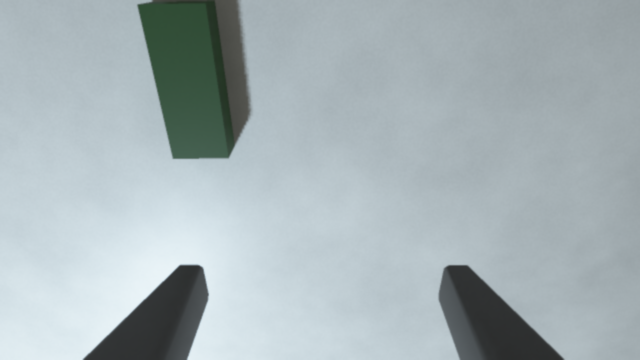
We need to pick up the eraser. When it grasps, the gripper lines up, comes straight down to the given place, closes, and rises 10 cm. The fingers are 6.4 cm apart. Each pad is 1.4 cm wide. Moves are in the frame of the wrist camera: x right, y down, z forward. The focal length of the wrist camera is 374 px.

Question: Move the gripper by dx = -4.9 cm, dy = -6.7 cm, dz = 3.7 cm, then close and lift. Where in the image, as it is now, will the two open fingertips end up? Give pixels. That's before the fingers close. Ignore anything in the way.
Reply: (105, 75) and (277, 74)

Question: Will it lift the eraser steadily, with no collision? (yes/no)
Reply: yes
